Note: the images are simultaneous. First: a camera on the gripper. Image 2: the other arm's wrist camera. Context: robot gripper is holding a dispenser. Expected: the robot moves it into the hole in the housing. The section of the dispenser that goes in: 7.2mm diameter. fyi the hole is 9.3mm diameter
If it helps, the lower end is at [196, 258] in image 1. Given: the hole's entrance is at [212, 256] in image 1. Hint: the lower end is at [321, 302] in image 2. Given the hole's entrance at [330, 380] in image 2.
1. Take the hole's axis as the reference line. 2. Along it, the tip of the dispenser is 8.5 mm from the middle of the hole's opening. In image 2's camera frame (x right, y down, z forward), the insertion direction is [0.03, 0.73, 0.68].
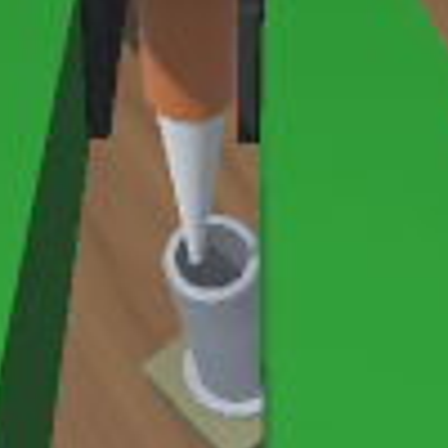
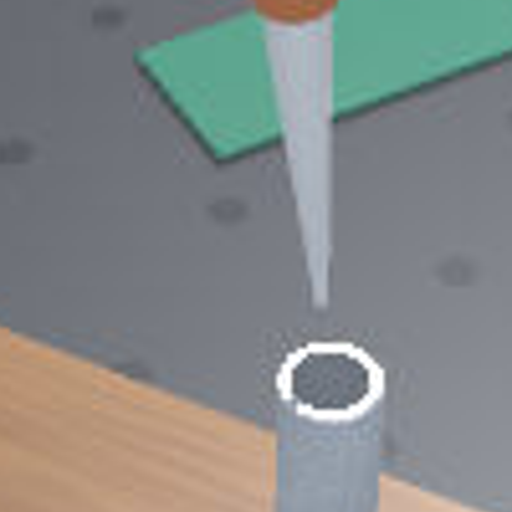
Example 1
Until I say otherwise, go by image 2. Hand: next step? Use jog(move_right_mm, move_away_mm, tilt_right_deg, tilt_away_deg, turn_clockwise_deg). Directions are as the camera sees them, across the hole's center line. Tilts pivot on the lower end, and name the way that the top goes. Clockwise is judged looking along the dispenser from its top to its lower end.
jog(1.3, -3.8, 4, 2, 0)
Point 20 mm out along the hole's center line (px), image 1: [196, 190]
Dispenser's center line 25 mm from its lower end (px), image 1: [193, 170]
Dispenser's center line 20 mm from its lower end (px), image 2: [311, 173]
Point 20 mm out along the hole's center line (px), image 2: [334, 252]
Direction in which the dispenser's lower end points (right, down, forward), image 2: [0.10, 0.70, 0.70]
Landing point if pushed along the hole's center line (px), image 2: [320, 355]
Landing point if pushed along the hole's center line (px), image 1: [203, 284]
